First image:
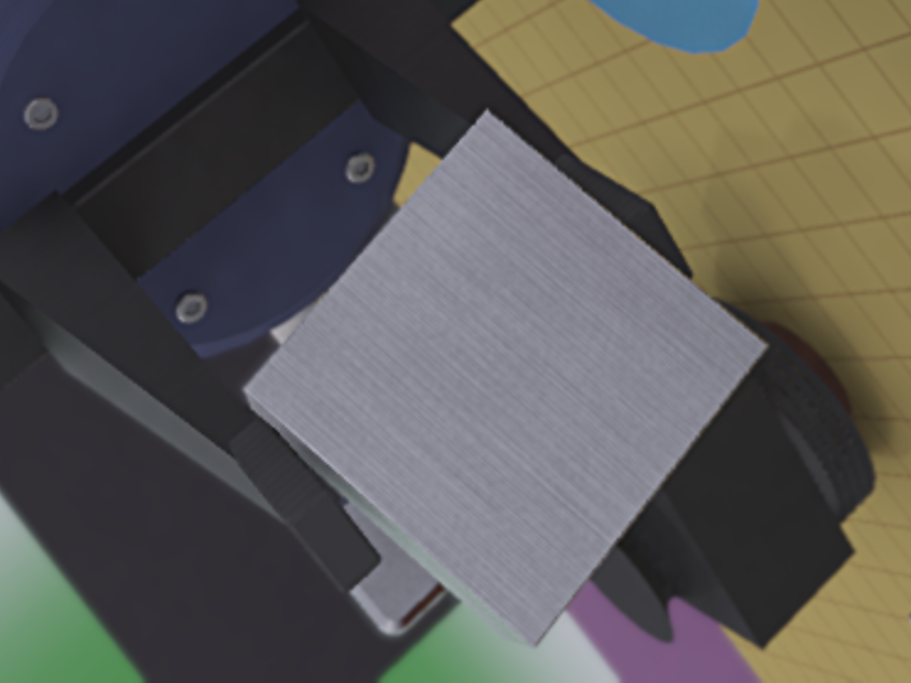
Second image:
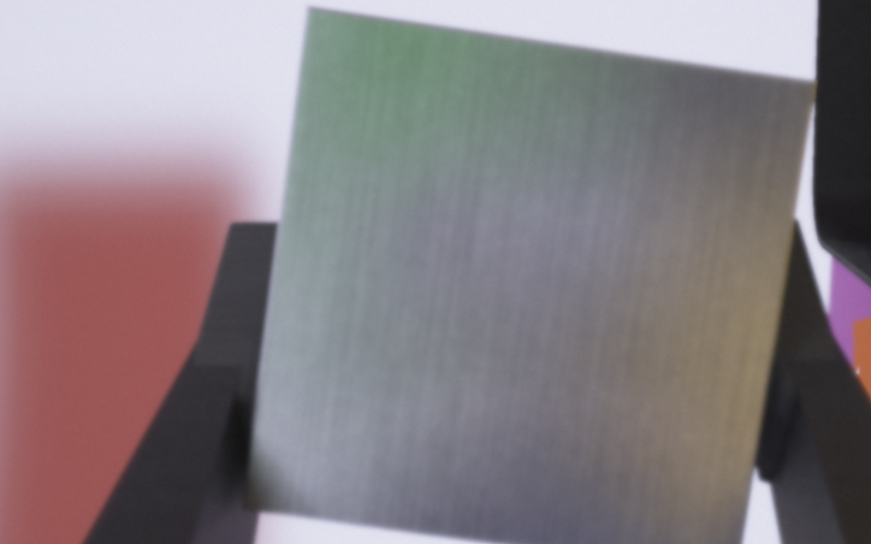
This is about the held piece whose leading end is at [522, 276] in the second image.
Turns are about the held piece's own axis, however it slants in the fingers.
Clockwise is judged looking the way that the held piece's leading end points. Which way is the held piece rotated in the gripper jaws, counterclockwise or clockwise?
Clockwise
